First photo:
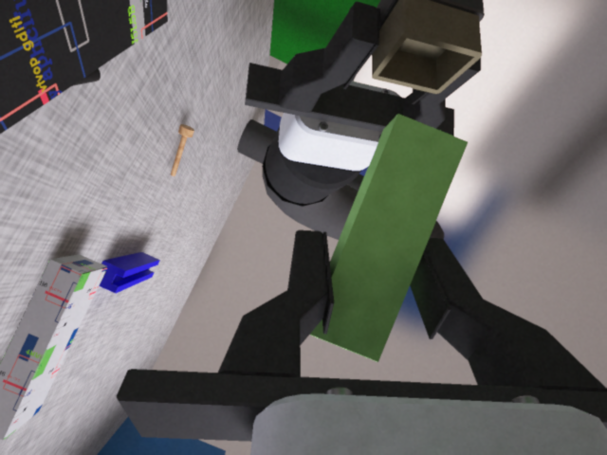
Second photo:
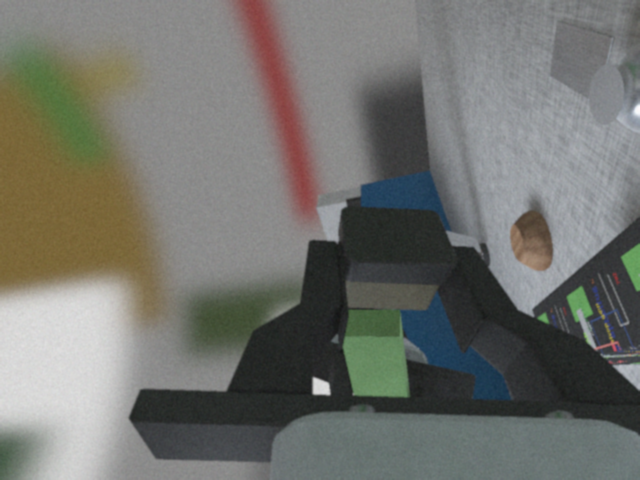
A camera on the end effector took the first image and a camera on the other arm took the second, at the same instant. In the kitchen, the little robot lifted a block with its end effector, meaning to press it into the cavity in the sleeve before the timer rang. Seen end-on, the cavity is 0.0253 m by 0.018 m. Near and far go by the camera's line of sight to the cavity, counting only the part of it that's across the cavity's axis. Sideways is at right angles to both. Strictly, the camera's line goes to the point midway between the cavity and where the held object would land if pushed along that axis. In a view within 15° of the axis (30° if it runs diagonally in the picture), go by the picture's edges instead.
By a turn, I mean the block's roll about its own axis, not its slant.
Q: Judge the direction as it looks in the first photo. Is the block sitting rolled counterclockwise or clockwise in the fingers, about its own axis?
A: Counterclockwise
